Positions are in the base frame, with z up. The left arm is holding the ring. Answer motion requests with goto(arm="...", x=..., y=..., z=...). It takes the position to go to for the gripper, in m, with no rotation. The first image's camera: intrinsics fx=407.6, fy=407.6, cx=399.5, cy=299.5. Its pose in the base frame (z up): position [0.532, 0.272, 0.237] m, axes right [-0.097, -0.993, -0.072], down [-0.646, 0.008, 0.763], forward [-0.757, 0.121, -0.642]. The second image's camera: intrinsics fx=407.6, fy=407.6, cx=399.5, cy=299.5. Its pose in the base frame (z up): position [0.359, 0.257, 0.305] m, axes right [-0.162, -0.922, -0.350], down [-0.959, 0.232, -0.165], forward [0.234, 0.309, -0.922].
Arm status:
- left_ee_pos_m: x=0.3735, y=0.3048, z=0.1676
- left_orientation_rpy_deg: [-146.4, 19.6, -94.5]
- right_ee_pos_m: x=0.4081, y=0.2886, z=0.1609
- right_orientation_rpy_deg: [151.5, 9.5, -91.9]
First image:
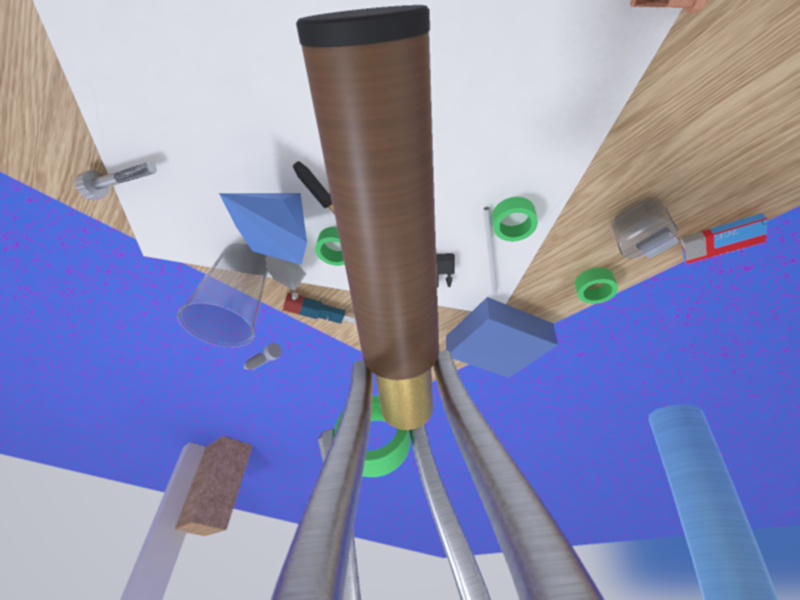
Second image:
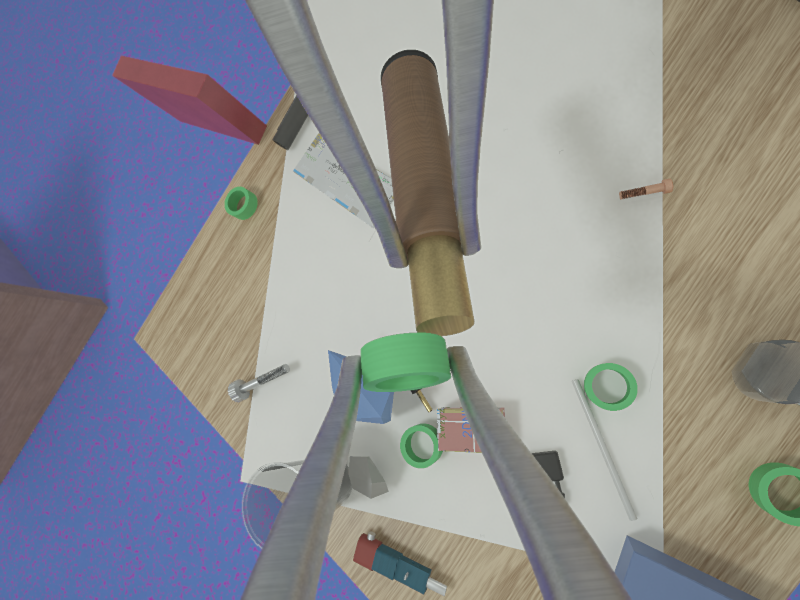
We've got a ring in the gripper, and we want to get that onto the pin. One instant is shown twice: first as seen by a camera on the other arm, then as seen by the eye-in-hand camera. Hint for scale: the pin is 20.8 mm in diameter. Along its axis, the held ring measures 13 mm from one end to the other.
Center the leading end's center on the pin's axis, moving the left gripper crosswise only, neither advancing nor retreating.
goto(arm="left", x=0.3725, y=0.2902, z=0.1625)

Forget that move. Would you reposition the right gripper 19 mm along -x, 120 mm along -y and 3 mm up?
goto(arm="right", x=0.3891, y=0.1686, z=0.1639)
